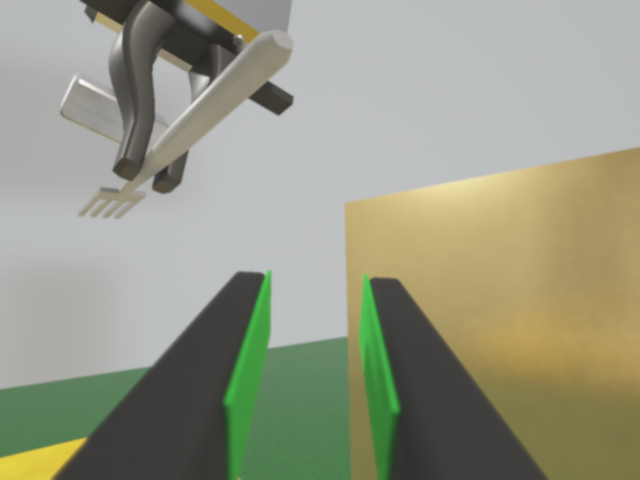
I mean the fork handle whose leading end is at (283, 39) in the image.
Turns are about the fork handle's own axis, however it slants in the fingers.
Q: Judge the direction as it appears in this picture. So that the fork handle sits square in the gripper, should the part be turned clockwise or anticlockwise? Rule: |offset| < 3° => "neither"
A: Clockwise
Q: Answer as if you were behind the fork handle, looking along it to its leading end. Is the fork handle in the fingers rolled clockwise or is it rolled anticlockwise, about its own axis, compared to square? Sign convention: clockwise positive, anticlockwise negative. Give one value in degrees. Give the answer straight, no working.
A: 17.1
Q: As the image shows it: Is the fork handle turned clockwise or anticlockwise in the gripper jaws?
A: Anticlockwise
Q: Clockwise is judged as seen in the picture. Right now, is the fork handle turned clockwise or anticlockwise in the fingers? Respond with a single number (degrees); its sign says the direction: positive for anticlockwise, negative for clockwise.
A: 17.1
